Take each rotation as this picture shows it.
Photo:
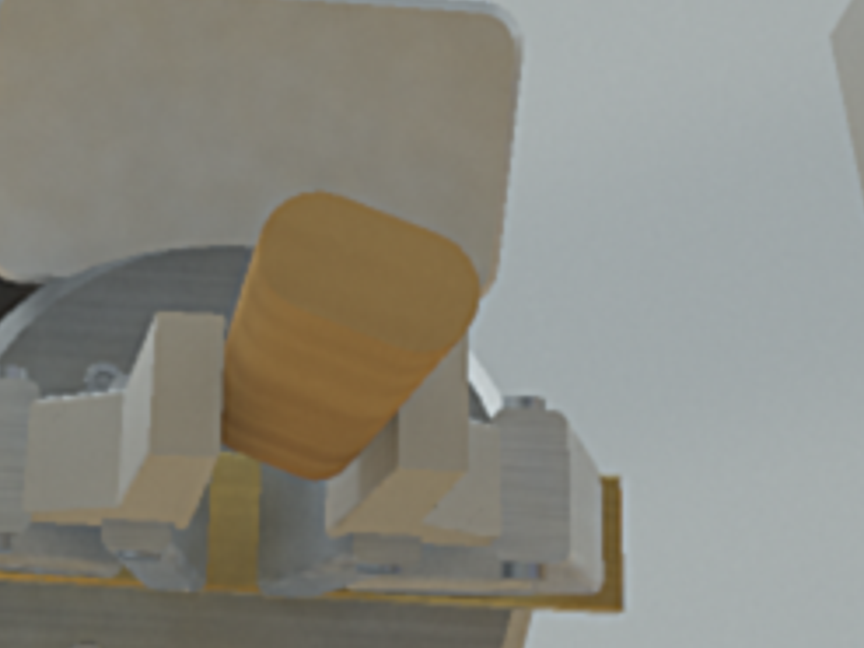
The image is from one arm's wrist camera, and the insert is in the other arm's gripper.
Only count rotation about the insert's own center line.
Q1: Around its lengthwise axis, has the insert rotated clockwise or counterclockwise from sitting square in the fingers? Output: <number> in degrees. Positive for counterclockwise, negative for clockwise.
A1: -19
